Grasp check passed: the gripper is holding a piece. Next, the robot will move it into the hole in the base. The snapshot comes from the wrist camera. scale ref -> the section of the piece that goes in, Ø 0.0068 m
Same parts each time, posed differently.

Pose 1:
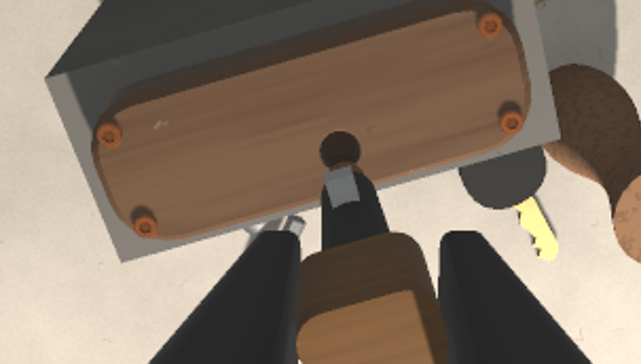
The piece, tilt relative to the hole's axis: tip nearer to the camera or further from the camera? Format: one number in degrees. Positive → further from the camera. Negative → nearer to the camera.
0
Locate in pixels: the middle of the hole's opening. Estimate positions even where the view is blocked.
(340, 150)
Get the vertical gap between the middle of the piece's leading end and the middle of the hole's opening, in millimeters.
15.2 mm

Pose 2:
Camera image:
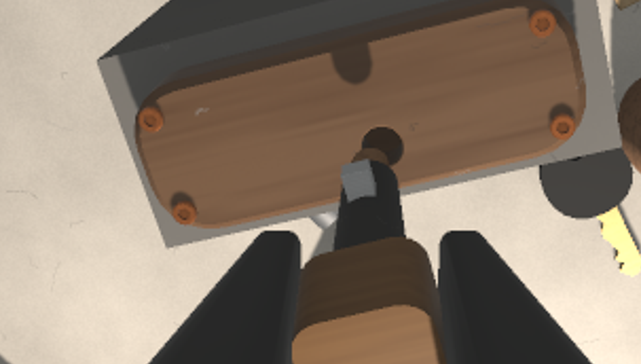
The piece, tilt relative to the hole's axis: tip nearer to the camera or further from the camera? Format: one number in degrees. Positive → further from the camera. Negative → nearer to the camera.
-3
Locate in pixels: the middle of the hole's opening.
(382, 147)
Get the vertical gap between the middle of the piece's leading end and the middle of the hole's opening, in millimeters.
9.7 mm

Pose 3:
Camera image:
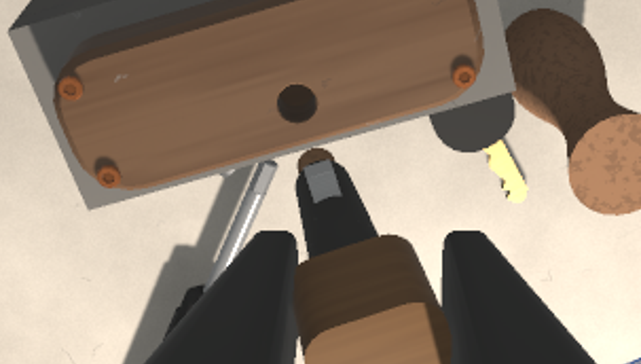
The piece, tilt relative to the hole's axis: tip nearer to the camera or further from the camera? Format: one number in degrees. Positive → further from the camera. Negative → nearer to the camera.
0
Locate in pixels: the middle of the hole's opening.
(296, 103)
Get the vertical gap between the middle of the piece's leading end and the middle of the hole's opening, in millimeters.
25.1 mm

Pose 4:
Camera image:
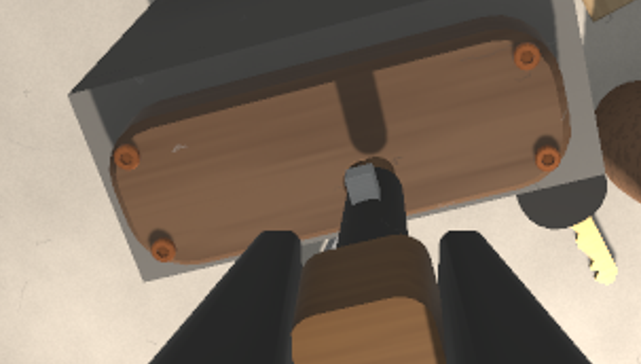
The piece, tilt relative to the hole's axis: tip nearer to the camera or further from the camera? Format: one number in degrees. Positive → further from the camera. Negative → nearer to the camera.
0
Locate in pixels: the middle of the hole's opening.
(364, 181)
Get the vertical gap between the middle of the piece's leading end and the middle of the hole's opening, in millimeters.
3.5 mm

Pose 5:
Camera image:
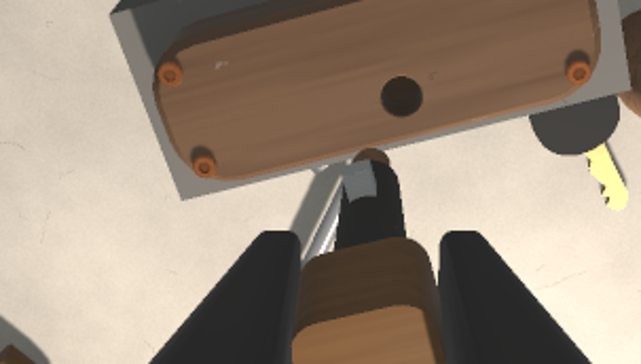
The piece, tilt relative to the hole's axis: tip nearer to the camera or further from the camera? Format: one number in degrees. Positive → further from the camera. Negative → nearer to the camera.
0
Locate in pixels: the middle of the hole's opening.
(401, 96)
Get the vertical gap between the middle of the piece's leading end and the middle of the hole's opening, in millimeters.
16.8 mm
